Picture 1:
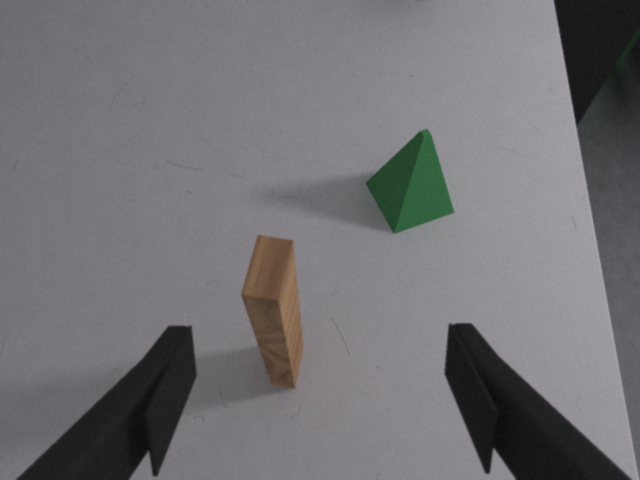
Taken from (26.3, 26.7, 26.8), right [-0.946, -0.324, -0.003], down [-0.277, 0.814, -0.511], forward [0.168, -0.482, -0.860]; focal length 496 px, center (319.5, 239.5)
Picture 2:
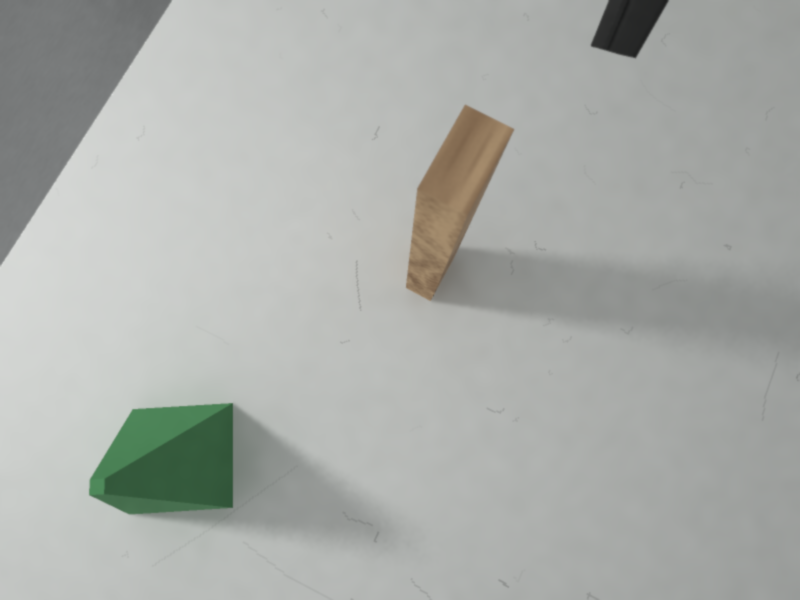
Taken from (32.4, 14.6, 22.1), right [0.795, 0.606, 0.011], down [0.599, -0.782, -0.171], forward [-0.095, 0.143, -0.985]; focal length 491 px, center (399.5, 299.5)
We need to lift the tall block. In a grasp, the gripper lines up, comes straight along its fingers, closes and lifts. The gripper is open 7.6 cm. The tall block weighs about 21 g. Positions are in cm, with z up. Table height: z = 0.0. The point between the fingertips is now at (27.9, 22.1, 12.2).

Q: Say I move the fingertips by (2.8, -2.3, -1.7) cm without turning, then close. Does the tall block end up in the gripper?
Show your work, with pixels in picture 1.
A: Open fingertips: (163, 283) and (372, 281)
Their height above the table: 10.6 cm
Way in: clear.
The fingers overlap it by 1.5 cm from their tips.
Width at the pads: 1.5 cm
Once gripped, the pads press on it head-on.
Weight: about 21 g
Center of mass: (280, 326)
The pads can hold that.
Answer: Yes.

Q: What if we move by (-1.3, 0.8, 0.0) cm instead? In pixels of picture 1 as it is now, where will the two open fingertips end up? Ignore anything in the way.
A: (224, 389) and (485, 386)
